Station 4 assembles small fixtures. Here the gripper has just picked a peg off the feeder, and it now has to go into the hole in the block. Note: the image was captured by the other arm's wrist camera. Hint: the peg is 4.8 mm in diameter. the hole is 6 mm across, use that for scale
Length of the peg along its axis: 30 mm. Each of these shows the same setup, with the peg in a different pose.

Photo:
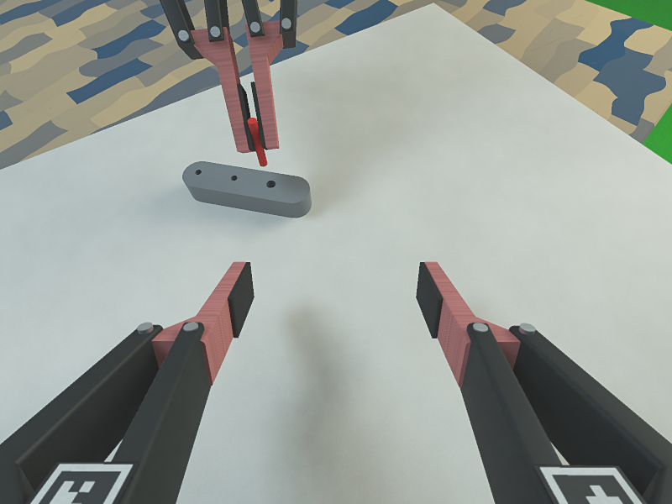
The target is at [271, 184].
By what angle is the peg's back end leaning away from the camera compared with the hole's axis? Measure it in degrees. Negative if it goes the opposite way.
2
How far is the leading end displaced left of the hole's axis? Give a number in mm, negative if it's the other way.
1.1
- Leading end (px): [263, 163]
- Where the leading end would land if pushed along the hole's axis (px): [268, 183]
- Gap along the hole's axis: 17.4 mm

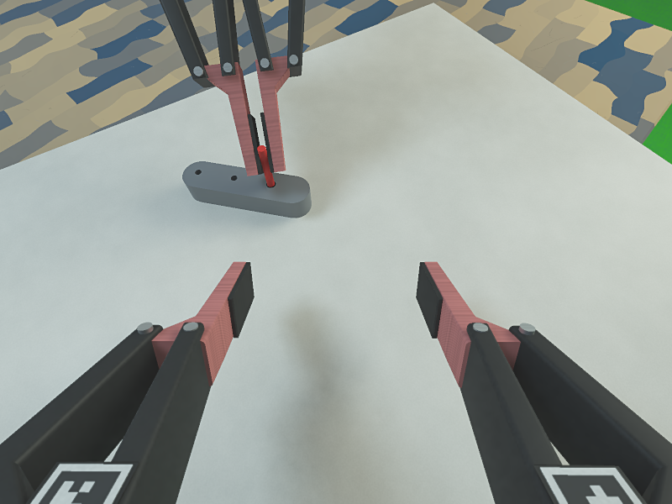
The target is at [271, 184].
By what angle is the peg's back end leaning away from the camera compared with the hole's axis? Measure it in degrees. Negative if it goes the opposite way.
0
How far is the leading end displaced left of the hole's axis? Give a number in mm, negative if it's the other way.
0.0
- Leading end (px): [270, 184]
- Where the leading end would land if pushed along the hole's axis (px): [271, 184]
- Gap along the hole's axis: 0.1 mm

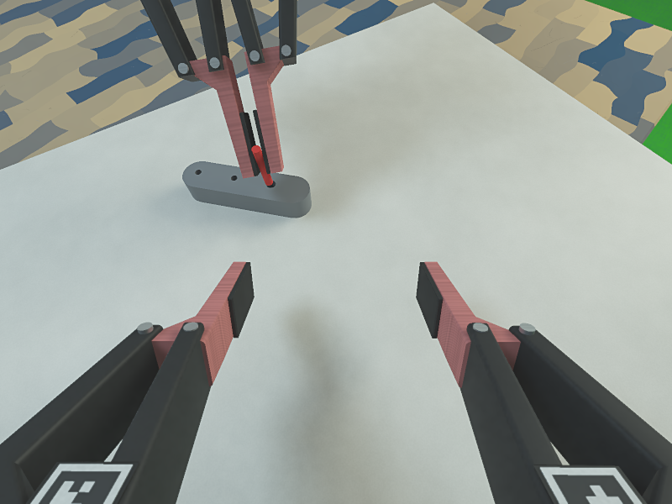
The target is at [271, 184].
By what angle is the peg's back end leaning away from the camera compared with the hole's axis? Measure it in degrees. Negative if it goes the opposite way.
-5
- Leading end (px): [268, 182]
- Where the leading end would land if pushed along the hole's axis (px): [271, 191]
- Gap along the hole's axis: 8.7 mm

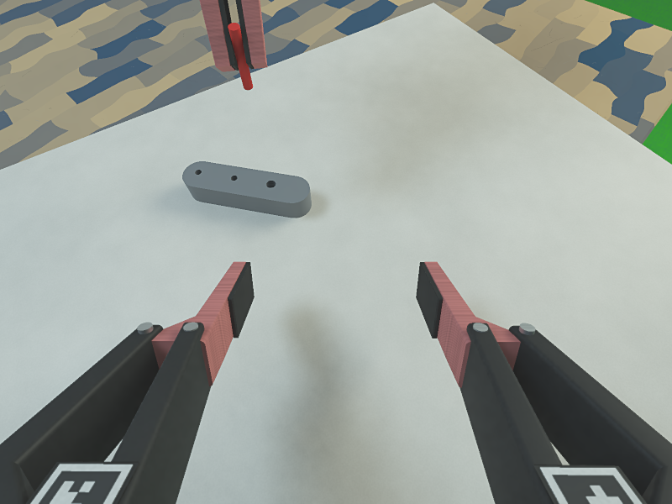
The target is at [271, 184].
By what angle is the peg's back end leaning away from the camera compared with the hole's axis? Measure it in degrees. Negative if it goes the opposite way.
-7
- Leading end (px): [248, 86]
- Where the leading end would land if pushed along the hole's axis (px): [269, 171]
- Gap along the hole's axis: 60.5 mm

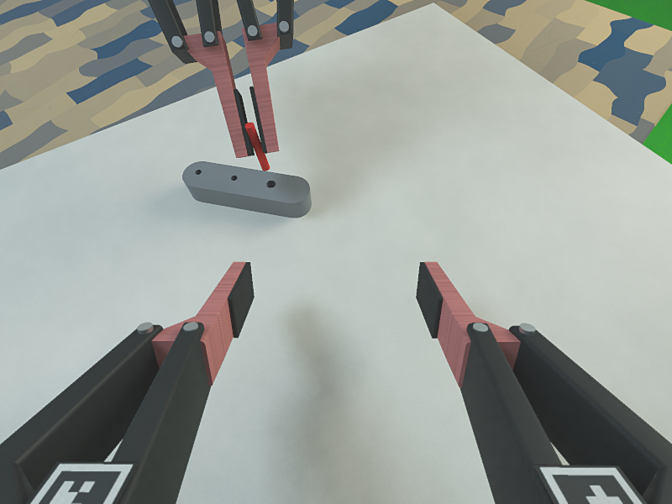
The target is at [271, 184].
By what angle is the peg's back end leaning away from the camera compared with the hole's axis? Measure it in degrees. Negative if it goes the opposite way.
5
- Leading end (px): [266, 168]
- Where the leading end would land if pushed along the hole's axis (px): [271, 186]
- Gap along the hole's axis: 16.9 mm

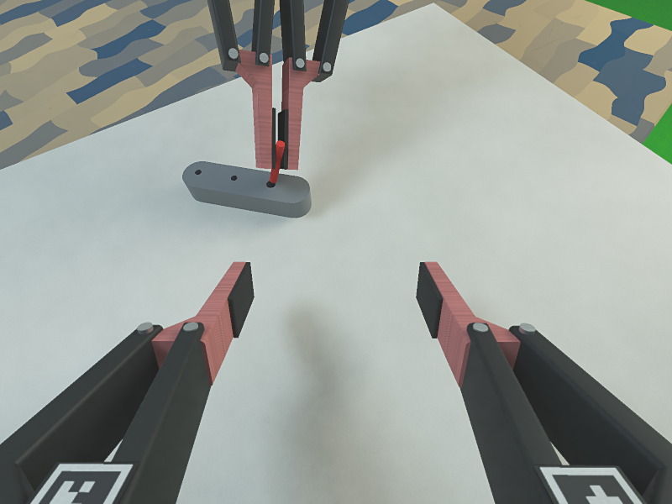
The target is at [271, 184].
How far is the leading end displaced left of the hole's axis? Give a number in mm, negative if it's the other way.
-2.0
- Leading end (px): [273, 180]
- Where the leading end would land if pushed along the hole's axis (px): [273, 182]
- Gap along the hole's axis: 2.2 mm
